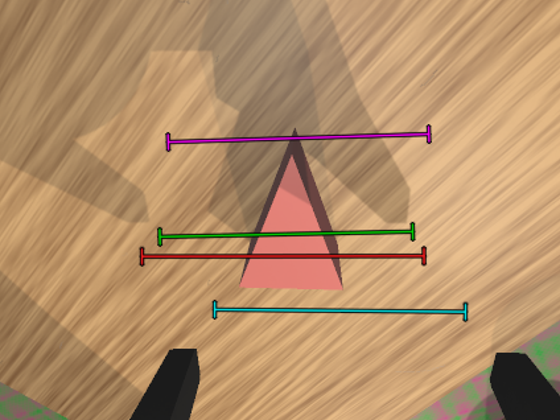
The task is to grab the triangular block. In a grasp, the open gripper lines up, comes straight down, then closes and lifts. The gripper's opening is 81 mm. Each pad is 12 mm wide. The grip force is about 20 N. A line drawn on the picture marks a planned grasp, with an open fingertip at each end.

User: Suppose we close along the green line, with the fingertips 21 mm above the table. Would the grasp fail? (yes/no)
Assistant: no
